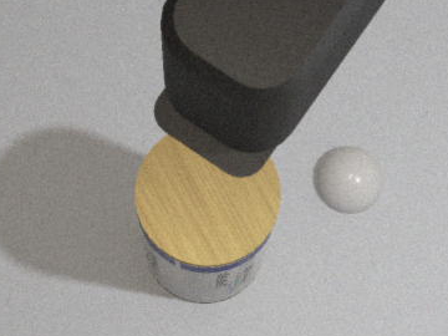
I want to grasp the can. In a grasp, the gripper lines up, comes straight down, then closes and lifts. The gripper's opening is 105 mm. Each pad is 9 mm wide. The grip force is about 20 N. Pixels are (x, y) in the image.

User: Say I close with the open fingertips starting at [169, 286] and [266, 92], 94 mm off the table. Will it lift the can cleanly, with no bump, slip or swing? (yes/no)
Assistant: yes
